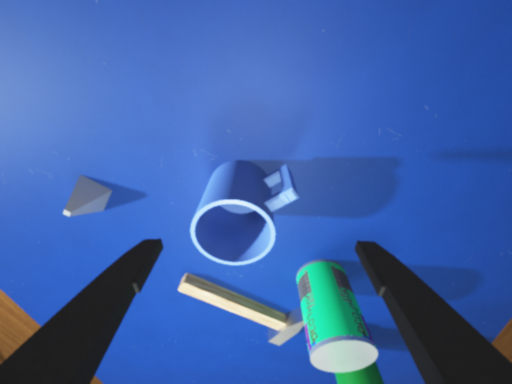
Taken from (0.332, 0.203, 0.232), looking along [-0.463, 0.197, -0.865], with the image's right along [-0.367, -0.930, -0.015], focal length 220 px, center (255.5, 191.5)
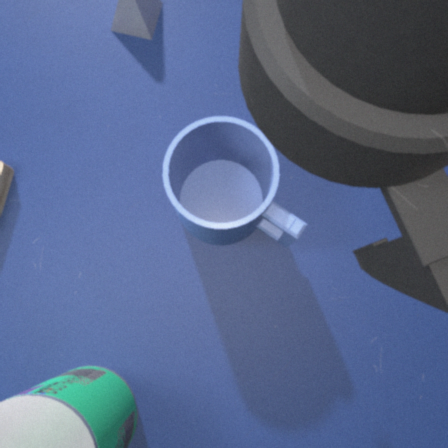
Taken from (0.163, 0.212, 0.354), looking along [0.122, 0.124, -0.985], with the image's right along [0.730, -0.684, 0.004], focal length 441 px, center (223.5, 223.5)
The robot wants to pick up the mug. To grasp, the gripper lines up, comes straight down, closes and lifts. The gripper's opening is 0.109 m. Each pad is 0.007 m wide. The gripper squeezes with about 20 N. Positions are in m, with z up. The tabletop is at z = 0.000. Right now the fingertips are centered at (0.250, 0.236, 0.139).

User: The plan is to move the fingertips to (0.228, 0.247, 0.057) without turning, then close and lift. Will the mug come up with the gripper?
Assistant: Yes.

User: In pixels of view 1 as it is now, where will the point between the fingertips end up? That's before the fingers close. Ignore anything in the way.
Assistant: (256, 201)
